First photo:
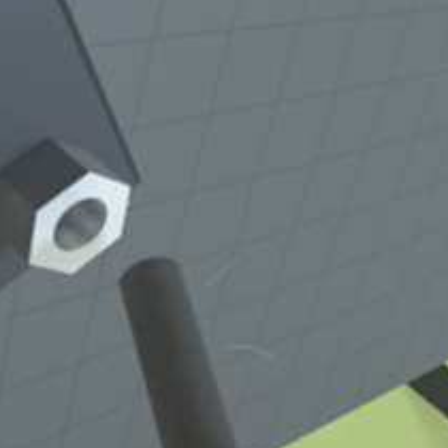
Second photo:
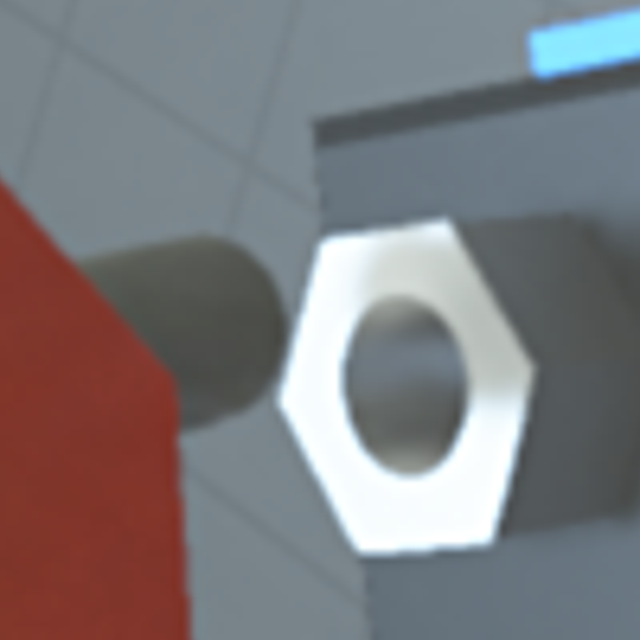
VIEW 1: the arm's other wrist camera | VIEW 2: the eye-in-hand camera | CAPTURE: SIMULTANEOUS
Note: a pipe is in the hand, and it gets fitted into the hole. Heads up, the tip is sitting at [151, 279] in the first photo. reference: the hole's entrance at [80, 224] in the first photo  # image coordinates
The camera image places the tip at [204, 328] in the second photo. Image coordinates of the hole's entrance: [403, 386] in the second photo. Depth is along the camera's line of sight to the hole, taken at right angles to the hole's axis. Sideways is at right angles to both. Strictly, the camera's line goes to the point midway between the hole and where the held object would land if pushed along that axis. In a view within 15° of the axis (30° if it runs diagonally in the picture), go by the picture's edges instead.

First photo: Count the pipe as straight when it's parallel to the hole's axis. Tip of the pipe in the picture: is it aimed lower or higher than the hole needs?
higher
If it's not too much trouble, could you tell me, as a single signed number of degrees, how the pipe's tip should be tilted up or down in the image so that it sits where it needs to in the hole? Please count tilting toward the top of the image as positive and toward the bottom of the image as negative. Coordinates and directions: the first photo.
-23°
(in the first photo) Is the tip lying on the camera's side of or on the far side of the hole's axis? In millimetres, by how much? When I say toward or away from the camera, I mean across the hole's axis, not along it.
4 mm to the far side
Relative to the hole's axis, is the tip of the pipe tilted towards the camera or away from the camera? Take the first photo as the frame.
away
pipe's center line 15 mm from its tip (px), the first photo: [175, 362]
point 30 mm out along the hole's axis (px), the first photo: [215, 346]
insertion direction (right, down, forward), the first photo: [-0.73, -0.48, 0.49]
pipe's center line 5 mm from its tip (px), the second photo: [169, 337]
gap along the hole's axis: 12 mm
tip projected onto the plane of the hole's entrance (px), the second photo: [368, 310]
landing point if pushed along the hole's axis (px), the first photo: [99, 232]
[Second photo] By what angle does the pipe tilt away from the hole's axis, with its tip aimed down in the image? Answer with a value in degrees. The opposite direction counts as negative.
-3
